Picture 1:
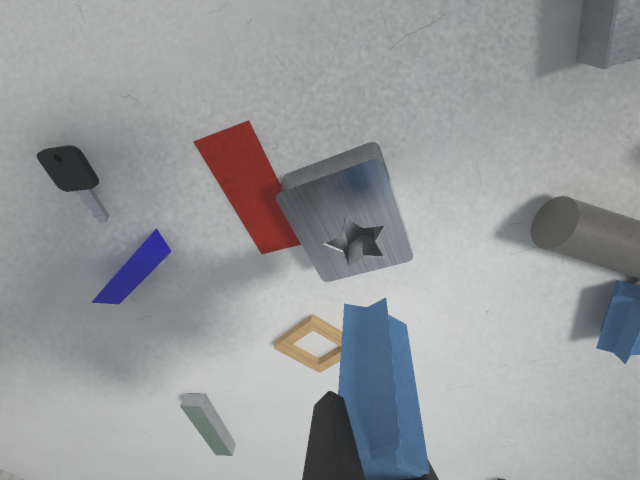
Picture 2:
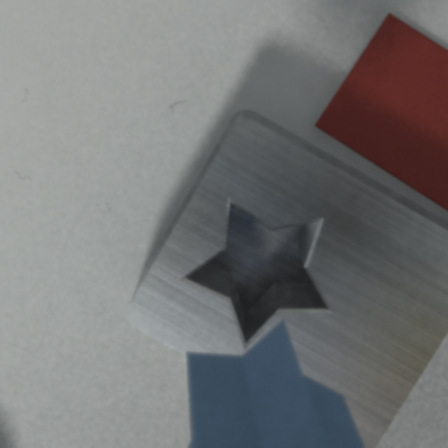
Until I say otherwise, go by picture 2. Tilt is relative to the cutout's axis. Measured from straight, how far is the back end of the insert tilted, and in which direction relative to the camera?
3.3°, away from the camera

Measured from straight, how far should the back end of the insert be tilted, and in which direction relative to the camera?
3.3°, toward the camera

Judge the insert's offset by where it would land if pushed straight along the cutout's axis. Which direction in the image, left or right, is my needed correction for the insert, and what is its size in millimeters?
Right, 2.5 mm

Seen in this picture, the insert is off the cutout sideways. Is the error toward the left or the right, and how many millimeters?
Toward the left, 2.5 mm

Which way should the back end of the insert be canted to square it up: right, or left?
It should be canted left.

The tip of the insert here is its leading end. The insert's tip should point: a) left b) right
b

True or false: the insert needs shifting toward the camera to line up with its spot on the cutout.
True
